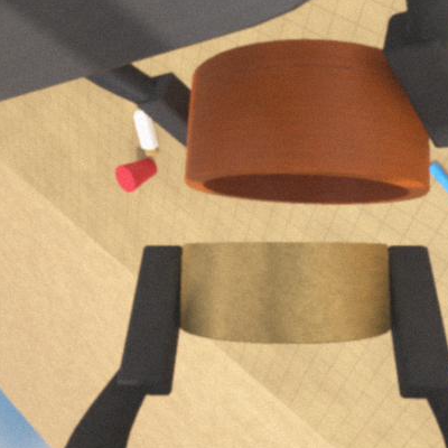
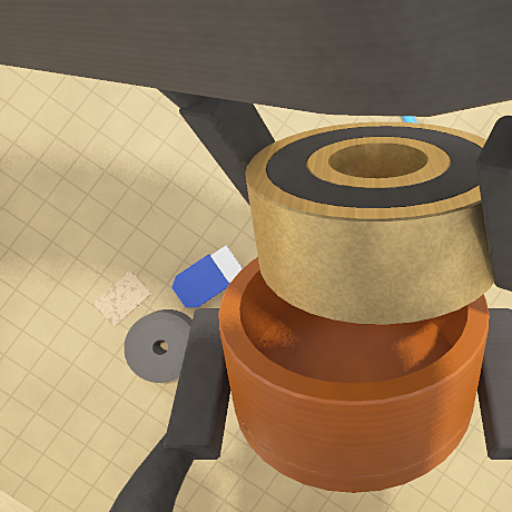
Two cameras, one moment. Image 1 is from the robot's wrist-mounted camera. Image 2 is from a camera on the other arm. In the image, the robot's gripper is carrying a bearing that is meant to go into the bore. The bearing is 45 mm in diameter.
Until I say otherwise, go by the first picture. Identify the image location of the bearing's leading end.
(284, 244)
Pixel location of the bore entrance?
(304, 191)
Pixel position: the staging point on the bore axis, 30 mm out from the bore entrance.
(299, 331)
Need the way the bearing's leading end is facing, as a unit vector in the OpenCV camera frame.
[0.00, -0.99, 0.17]
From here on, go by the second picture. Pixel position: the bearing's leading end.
(379, 246)
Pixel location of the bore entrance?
(353, 296)
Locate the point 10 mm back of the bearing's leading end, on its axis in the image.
(378, 198)
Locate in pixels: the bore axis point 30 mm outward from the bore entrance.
(353, 156)
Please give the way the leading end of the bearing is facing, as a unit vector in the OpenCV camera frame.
[0.04, 0.87, 0.48]
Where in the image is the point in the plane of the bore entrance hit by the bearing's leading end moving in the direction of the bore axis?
(377, 296)
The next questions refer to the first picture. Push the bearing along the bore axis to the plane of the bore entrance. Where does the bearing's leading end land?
(286, 192)
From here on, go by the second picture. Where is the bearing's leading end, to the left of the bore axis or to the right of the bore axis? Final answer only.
right
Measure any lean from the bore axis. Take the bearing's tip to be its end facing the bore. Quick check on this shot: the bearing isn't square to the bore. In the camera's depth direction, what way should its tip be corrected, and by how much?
Away from the camera, 2°
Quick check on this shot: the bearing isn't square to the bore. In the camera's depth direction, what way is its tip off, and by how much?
Toward the camera, 2°
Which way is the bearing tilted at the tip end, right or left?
Right
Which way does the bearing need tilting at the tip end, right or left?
Left
